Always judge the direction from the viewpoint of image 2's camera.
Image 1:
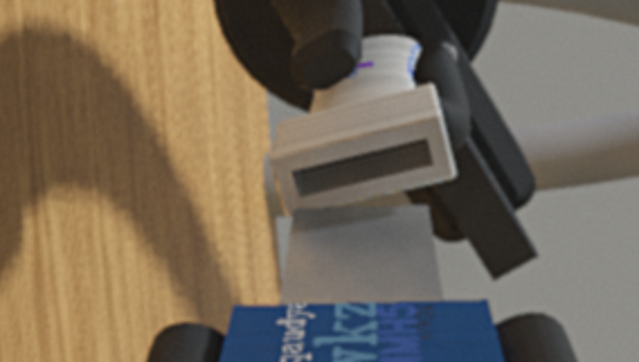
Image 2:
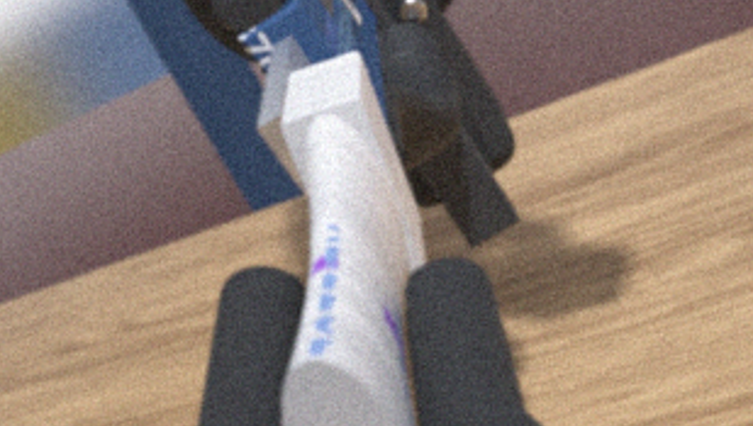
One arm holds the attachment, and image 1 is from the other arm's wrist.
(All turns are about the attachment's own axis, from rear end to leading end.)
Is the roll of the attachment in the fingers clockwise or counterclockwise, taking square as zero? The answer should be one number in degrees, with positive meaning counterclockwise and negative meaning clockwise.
17

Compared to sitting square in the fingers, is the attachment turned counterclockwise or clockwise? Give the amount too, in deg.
counterclockwise, 17°

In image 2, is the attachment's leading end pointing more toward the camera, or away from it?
away

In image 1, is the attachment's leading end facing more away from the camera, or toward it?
toward
